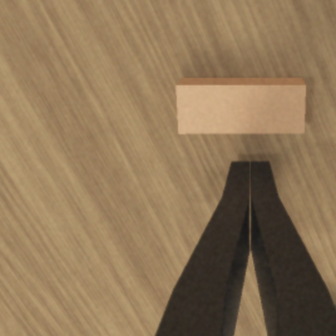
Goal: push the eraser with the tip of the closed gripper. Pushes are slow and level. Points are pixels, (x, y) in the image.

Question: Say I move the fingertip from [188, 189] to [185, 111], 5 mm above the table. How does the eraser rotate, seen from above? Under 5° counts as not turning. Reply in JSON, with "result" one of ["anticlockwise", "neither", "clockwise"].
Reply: {"result": "clockwise"}
